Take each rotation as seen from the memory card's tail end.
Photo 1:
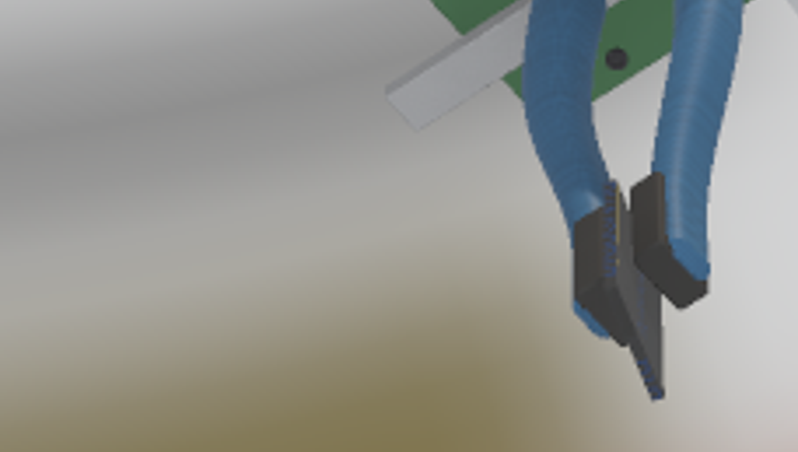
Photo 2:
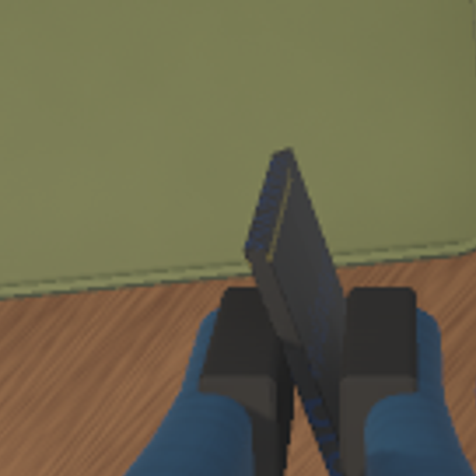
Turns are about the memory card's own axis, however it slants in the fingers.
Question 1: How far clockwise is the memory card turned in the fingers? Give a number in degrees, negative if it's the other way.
-18

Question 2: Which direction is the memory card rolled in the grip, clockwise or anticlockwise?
Anticlockwise

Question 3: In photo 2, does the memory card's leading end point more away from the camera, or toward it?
Away
